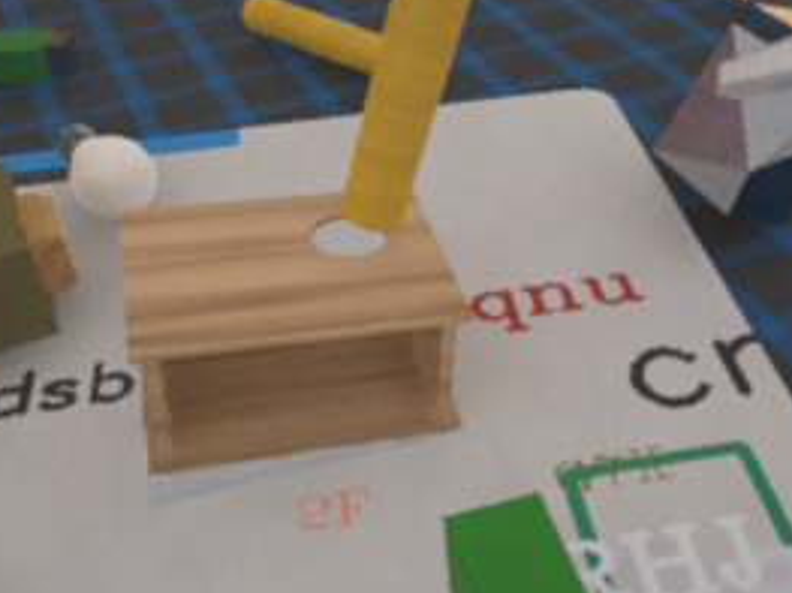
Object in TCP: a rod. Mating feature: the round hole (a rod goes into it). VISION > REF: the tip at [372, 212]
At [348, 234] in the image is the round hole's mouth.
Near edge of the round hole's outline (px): [348, 256]
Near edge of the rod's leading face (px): [371, 231]
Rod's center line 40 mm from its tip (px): [421, 33]
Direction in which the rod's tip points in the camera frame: [-0.29, 0.72, 0.63]
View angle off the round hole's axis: 57 degrees
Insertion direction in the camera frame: [-0.09, 0.76, 0.64]
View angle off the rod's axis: 57 degrees
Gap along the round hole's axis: 9 mm
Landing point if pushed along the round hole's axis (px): [371, 249]
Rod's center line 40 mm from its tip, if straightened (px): [375, 23]
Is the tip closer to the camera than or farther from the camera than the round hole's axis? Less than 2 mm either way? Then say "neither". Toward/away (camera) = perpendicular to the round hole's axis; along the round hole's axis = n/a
Closer
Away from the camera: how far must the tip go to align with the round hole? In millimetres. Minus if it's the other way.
5
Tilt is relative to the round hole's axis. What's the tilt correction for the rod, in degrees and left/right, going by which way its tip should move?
12° right
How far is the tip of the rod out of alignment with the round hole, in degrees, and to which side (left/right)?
12 degrees, left
